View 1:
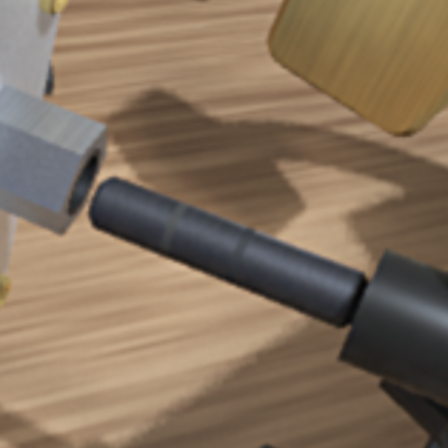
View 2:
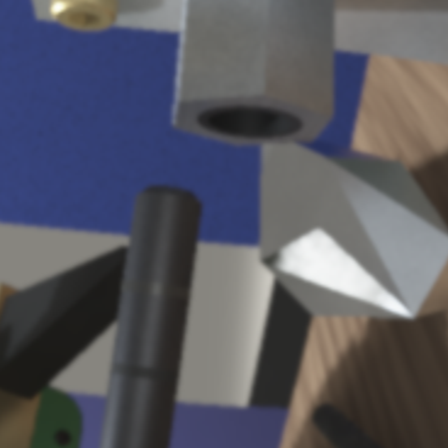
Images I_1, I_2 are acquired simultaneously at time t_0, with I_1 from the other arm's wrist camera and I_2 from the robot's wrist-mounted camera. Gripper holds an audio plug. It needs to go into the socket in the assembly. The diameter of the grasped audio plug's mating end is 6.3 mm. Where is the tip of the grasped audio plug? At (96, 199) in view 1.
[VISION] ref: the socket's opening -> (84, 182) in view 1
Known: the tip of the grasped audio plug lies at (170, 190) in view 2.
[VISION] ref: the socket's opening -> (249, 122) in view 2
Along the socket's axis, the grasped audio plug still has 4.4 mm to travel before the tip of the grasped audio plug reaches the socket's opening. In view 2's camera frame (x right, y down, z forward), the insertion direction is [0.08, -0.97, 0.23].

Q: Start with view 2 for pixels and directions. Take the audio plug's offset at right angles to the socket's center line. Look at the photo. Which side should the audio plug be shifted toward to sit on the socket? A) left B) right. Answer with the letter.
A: B
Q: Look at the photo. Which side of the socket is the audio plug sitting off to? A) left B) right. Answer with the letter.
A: A
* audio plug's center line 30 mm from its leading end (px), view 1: (361, 304)
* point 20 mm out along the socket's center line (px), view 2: (233, 362)
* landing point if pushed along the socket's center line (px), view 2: (174, 145)
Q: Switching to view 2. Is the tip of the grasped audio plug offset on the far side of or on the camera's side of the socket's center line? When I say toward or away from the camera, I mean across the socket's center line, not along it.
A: far side
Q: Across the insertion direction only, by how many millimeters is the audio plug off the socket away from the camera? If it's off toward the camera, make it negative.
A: +9 mm
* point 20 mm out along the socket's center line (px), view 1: (239, 247)
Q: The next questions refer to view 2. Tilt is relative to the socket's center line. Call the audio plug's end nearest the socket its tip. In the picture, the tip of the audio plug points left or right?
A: right
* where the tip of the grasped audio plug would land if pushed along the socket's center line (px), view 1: (60, 183)
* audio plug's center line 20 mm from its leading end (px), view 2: (140, 403)
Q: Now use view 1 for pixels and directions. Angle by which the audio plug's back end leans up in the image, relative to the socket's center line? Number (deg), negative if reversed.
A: 1.5
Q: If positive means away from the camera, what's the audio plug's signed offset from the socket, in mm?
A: -11 mm
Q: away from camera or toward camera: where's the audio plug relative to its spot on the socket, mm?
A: toward camera, 11 mm
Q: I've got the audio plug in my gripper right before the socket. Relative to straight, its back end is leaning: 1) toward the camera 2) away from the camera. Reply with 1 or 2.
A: 1
